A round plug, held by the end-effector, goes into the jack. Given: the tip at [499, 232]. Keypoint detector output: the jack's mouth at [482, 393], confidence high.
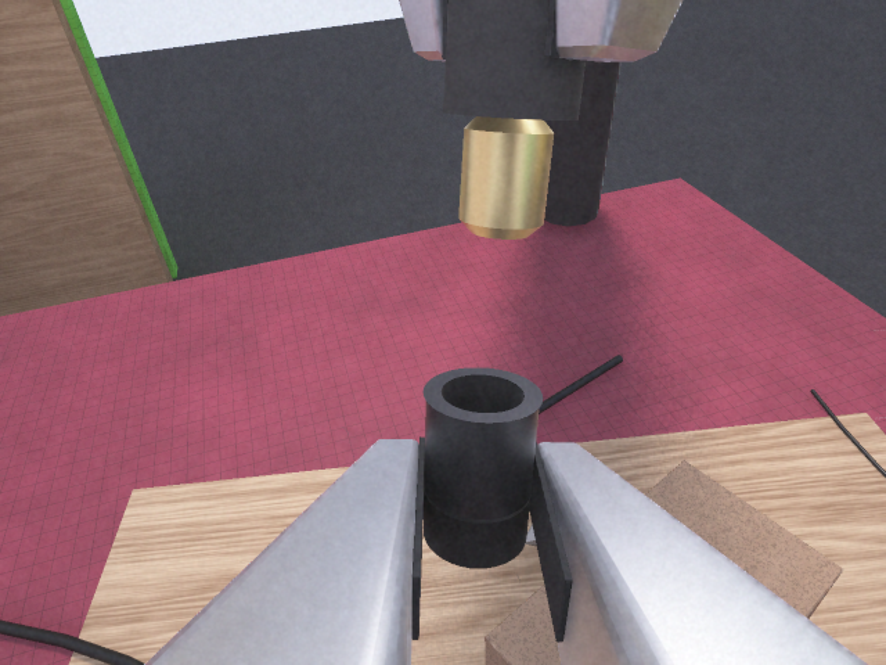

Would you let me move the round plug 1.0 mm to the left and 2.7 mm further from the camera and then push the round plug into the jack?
No. That move goes the wrong way. Shift the round plug 1.0 mm to the left and 2.7 mm nearer to the camera. Then guide it straight in.

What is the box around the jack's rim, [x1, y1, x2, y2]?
[441, 375, 524, 413]

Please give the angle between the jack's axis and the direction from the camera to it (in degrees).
63 deg

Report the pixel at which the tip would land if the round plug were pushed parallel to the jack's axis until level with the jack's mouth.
[490, 384]
